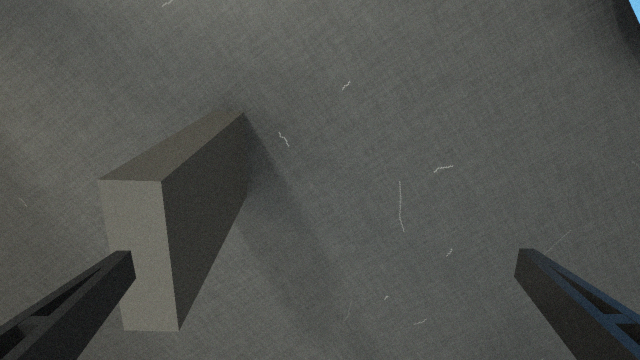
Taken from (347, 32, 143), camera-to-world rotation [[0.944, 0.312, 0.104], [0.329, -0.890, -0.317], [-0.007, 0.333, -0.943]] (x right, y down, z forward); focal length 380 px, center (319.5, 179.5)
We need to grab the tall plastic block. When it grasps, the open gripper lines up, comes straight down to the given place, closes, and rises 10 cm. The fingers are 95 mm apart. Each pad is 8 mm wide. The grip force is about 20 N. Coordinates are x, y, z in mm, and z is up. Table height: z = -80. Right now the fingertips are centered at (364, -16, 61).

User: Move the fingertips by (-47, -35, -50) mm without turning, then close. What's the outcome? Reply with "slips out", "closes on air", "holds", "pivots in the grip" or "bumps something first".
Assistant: holds
